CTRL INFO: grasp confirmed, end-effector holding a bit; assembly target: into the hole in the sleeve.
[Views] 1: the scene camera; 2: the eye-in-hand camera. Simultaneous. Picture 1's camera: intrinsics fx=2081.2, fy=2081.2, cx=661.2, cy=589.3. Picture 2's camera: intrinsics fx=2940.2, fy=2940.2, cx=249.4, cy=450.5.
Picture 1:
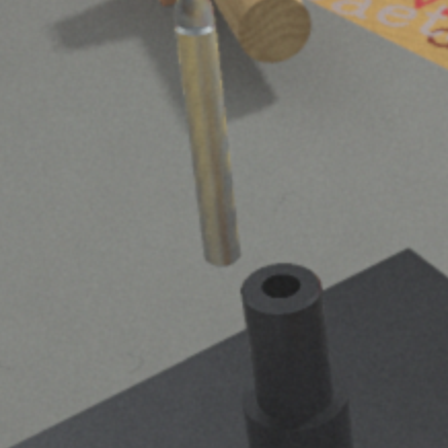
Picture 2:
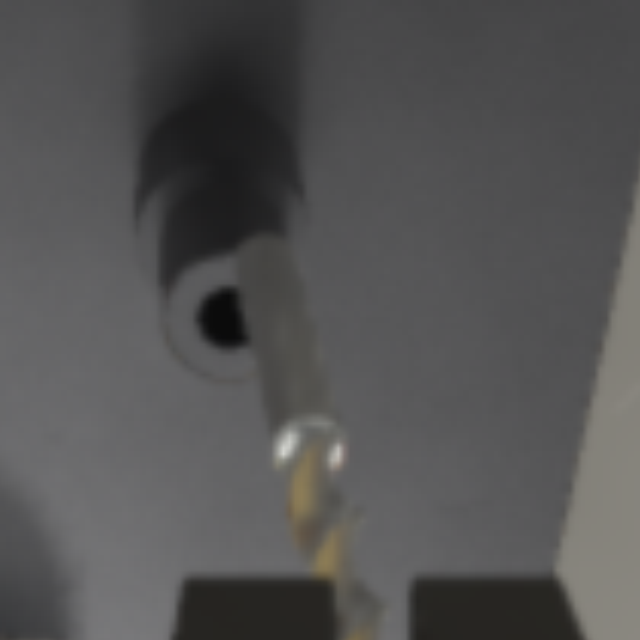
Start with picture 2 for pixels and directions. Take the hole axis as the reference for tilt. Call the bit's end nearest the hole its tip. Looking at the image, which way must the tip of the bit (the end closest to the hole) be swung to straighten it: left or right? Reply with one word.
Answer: right
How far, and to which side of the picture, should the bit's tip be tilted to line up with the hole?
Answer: 2.5° to the right
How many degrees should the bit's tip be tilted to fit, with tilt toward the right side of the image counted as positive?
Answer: 2.5°
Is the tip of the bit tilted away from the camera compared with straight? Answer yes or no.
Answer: no
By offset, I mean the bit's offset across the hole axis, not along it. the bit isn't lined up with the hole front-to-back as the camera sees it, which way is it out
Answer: forward, toward the camera
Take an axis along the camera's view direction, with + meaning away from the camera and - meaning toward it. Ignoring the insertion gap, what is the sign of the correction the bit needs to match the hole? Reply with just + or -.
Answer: +
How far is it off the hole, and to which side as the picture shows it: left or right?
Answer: 3 mm to the right
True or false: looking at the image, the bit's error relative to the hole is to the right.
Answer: True
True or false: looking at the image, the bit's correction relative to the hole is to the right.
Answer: False
